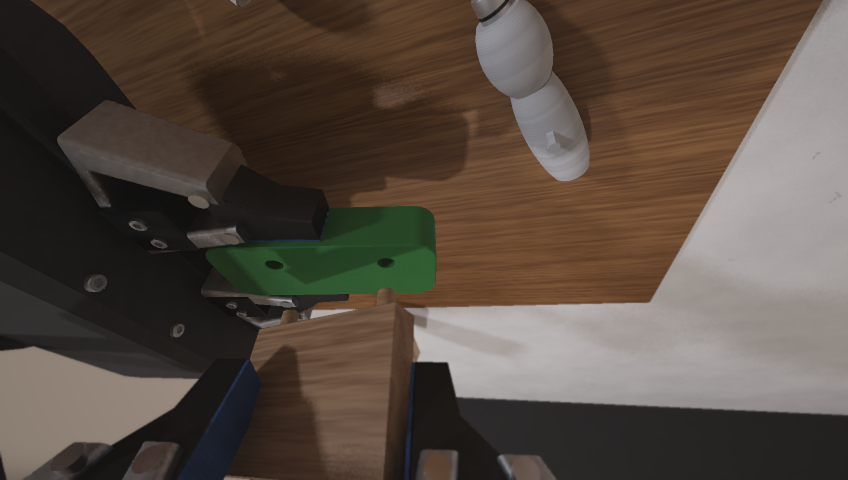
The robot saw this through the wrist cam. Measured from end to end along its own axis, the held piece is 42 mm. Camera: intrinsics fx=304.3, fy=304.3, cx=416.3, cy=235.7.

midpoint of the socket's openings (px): [330, 264]
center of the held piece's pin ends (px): [335, 301]
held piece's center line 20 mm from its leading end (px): [321, 373]
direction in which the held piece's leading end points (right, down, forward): [0.02, -0.81, 0.58]
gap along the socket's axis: 12.5 mm
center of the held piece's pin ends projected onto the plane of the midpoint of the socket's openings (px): [342, 266]
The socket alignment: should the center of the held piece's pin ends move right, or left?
left
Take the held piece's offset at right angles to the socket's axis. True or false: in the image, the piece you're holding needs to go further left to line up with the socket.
True
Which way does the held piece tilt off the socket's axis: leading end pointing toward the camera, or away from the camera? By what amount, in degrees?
3° toward
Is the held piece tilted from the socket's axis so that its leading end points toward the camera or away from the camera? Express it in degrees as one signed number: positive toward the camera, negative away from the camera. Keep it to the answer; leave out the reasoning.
3
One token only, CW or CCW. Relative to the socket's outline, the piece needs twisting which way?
CW
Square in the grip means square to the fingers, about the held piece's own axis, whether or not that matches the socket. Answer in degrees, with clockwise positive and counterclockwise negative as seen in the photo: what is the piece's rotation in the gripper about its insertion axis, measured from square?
-26°
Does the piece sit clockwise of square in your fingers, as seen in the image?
No
